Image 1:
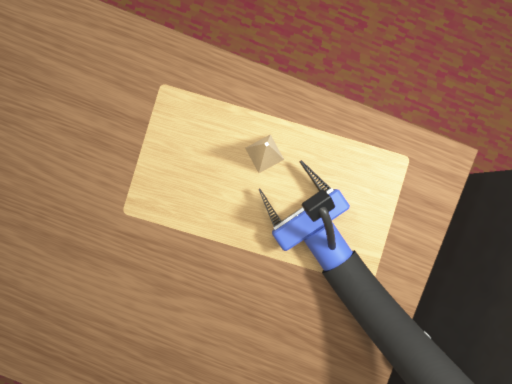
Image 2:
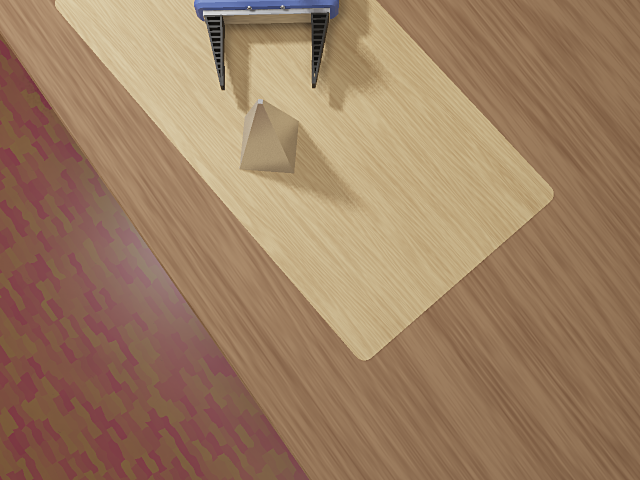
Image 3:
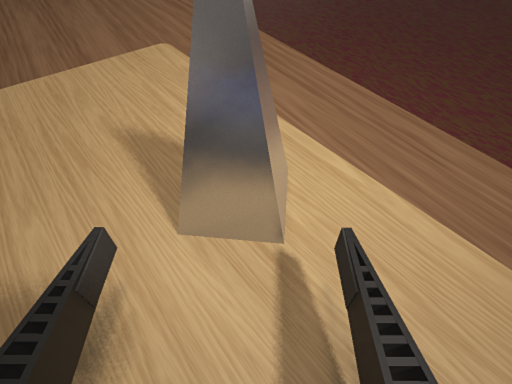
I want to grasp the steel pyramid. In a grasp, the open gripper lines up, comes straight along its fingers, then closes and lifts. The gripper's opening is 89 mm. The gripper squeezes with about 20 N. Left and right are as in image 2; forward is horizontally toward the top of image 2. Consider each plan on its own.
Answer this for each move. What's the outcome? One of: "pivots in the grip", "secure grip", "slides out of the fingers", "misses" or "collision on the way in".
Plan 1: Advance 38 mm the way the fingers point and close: slides out of the fingers
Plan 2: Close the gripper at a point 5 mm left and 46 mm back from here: slides out of the fingers
